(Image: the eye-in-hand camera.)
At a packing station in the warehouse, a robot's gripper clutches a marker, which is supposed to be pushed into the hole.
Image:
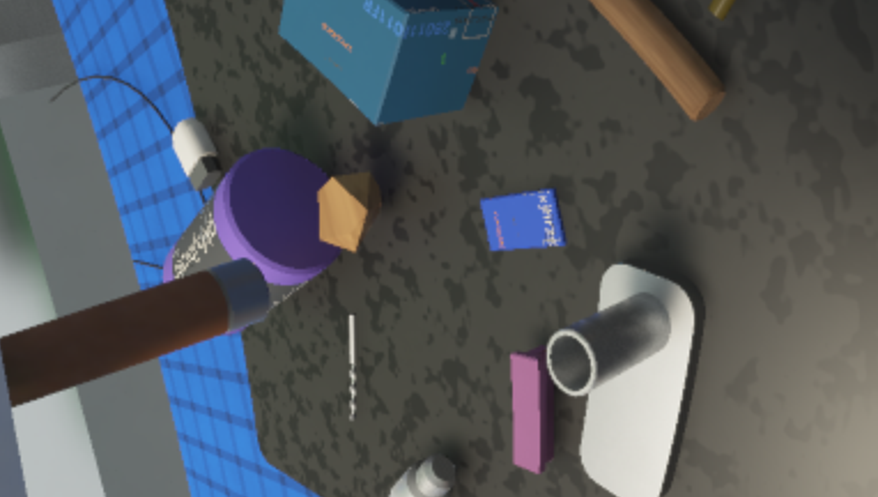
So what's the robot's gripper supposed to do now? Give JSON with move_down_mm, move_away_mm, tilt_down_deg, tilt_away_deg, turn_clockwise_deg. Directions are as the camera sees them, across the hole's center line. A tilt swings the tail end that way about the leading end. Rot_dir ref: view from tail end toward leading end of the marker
{"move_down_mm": 42.2, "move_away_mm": -4.7, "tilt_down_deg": -1, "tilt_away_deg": -2, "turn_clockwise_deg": 0}
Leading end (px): (255, 287)
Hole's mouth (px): (570, 363)
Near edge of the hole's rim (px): (589, 358)
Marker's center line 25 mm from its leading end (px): (152, 323)
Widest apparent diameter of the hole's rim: 57 px
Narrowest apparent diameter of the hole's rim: 39 px
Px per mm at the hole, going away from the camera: 2.7
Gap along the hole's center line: 0.0821 m
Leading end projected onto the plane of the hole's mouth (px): (503, 213)
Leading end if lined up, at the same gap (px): (329, 474)
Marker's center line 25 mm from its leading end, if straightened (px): (152, 319)
